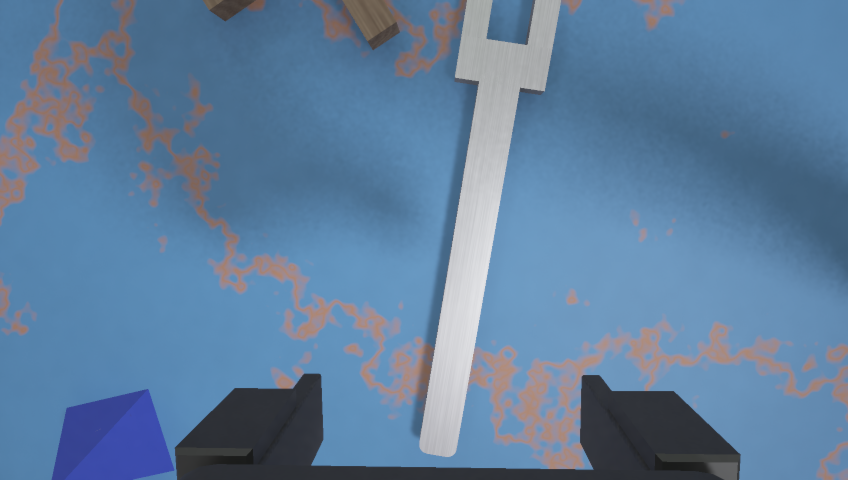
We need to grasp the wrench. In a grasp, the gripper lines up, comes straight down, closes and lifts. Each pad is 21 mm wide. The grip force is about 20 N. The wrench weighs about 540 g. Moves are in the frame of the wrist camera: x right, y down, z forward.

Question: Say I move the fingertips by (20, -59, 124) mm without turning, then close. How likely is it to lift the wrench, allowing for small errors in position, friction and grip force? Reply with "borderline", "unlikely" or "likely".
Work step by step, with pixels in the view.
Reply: Open fingertips: (405, 220) and (546, 219)
Their height above the table: 5 mm
Way in: clear.
The fingers overlap it by 7 mm from their tips.
Width at the pads: 23 mm
Once gripped, the pads press on it about 5° from head-on.
Weight: about 540 g
Center of mass: (477, 211), 5 mm horizontally from the middle of where it's gripped
The pads can hold that.
Answer: likely

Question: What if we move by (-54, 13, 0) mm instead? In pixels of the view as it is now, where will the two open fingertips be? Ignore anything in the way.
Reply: (138, 452) and (391, 455)

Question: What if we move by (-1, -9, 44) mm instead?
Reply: (342, 345) and (540, 346)

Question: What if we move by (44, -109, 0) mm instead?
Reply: (472, 32) and (733, 25)

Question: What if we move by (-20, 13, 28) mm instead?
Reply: (280, 419) and (496, 422)

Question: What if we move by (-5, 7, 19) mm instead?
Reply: (317, 408) and (545, 410)

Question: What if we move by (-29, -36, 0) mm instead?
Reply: (224, 284) and (479, 283)

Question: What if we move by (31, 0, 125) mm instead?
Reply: (427, 331) and (568, 331)

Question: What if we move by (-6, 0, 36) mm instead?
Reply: (326, 374) and (533, 375)
